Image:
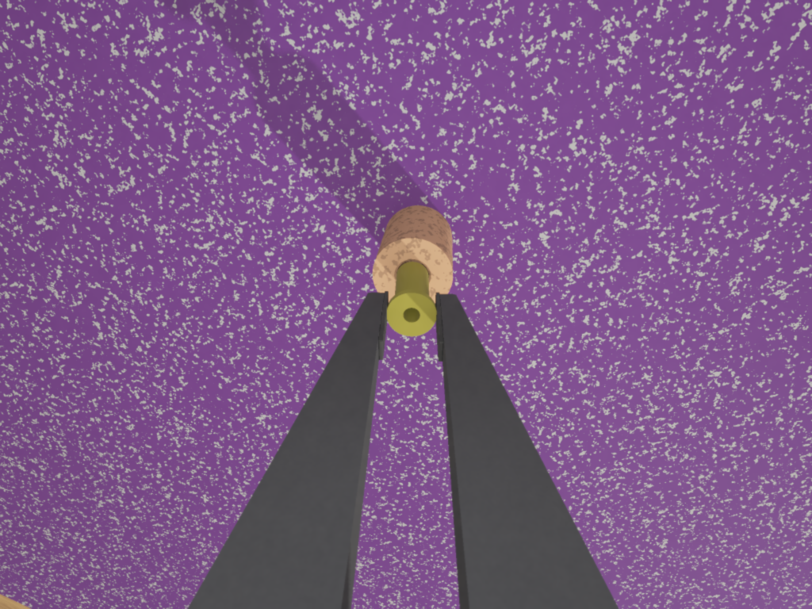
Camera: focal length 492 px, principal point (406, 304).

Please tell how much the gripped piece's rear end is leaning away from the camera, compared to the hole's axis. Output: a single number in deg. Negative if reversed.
0

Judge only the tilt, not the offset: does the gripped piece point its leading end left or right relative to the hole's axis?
Left

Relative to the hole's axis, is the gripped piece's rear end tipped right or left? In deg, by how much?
Right, 3 deg

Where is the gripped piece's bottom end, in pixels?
(412, 276)

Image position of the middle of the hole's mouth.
(412, 276)

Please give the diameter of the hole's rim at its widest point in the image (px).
33 px

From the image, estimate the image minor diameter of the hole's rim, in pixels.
30 px

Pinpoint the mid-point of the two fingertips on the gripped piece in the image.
(411, 300)

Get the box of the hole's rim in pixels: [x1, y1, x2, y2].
[396, 260, 428, 290]

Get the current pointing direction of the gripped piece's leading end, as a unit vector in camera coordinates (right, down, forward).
[0.02, -0.48, 0.88]

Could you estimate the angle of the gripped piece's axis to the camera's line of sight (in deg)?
26 deg

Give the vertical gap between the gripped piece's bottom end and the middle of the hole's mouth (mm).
0 mm

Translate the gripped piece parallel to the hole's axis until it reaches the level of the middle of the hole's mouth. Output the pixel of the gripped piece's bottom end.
(412, 275)

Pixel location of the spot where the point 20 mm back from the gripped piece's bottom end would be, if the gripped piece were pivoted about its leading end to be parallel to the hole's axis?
(407, 308)
